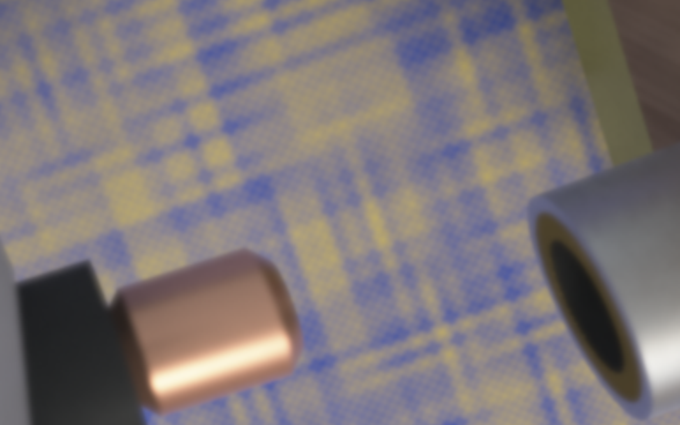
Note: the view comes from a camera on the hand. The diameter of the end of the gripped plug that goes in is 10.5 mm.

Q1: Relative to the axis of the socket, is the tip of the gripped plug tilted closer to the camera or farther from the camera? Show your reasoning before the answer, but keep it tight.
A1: If it were straight, the gripped plug would be seen about 86° from end-on
It's seen about 81° from end-on
Its tail end leans 86 - 81 = 5° closer to the camera, so its tip points farther from the camera
Final answer: farther
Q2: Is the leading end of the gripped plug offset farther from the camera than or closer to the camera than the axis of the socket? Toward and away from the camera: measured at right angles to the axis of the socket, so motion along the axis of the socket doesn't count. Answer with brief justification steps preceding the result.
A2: Tip at (285, 304), socket at (586, 305)
Gap along the axis ≈ 22.7 mm
Pushed straight in, it lands at (554, 205)
Its miss has a component of 15.9 px closer to the camera
Scale that way ≈ 3.31 px/mm
Offset = 15.9 / 3.31 = 4.8 mm
Final answer: closer
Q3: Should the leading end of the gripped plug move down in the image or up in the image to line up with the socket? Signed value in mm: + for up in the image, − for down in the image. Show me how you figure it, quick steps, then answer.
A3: Tip at (285, 304), socket at (586, 305)
Gap along the axis ≈ 22.7 mm
Pushed straight in, it lands at (554, 205)
Its miss has a component of 105.0 px up in the image
Scale that way ≈ 13.16 px/mm
Offset = 105.0 / 13.16 = 8.0 mm
Final answer: -8.0
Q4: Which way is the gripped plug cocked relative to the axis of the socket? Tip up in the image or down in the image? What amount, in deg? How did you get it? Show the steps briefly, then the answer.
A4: Tip at (285, 304)
20 mm back along its center line: (50, 379)
If it were straight, that would be at (54, 389)
The difference has a component of 9.7 px up in the image
At about 12.77 px/mm, that's 9.7 / 12.77 = 0.8 mm
Its tail end leans asin(0.8 / 20) = 2° that way, so its tip points down in the image
Final answer: 2° down
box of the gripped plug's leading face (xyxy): [267, 260, 303, 349]
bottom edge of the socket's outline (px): (619, 373)
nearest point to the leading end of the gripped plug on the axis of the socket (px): (320, 401)
